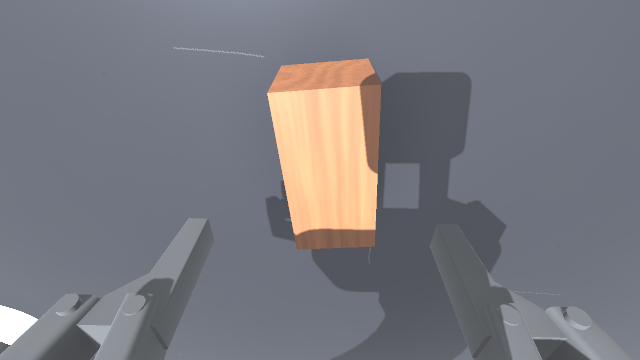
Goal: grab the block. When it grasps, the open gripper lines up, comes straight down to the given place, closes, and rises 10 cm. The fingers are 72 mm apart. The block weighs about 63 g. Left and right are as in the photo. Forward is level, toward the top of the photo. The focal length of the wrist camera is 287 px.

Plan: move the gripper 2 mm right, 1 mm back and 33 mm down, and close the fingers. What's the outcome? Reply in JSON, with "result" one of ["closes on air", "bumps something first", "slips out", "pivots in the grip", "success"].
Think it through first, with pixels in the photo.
Open fingertips: [241, 175] and [412, 179]
Their height above the table: 31 mm
Way in: clear.
The fingers overlap it by 5 mm from their tips.
Width at the pads: 38 mm
Once gripped, the pads press on it about 5° from head-on.
Weight: about 63 g
Center of mass: [330, 160], 1 mm horizontally from the middle of where it's gripped
The pads can hold that.
Answer: {"result": "success"}

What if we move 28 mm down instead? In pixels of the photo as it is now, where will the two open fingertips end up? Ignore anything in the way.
[234, 181] and [412, 185]

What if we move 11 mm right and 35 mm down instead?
[263, 171] and [433, 174]

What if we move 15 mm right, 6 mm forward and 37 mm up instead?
[218, 338] and [569, 348]

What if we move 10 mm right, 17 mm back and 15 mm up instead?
[238, 303] and [465, 308]
